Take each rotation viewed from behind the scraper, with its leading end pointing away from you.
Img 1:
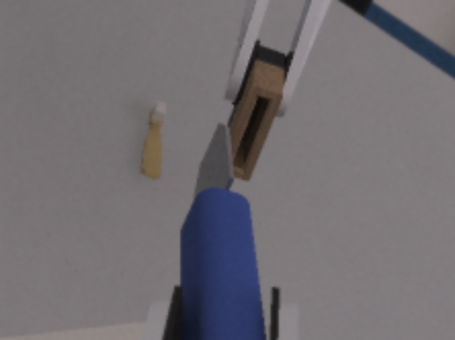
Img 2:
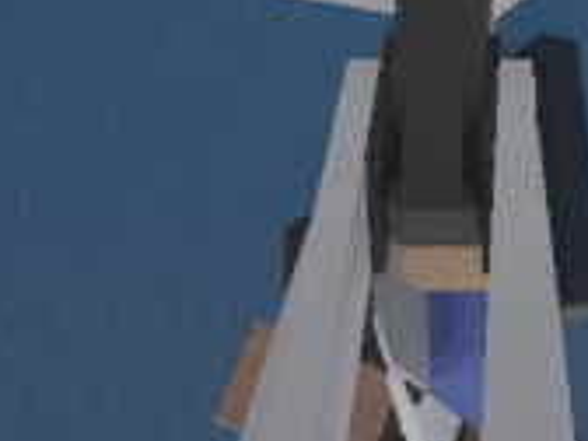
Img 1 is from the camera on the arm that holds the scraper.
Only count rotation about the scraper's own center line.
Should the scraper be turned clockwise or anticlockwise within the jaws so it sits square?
Anticlockwise

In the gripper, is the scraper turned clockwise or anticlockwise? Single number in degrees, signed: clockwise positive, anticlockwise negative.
+22.4

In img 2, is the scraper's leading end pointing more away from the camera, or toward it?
Toward
